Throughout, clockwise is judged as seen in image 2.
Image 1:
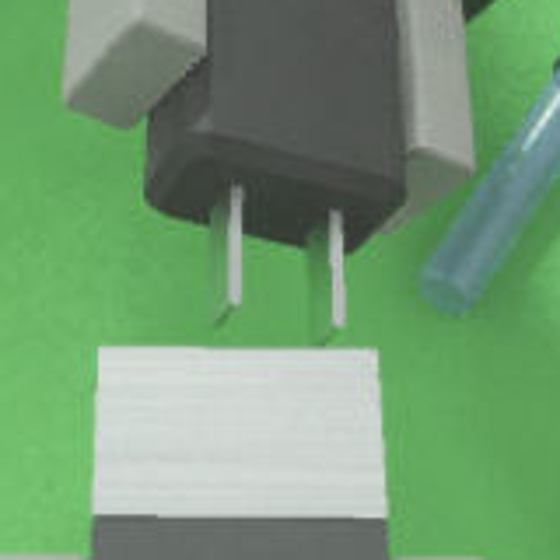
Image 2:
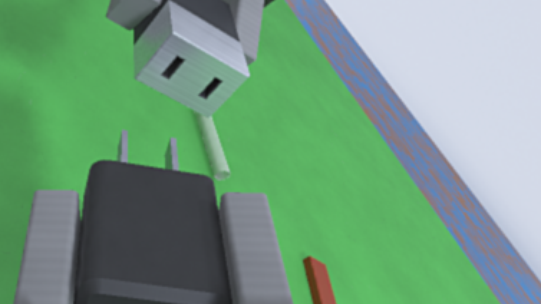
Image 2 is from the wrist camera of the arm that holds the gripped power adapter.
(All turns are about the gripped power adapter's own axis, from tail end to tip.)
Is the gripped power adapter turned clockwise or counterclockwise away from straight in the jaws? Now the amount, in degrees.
Clockwise, 11°
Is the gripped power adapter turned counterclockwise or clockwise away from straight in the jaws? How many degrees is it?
Clockwise, 11°
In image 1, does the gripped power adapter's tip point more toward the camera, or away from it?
Toward
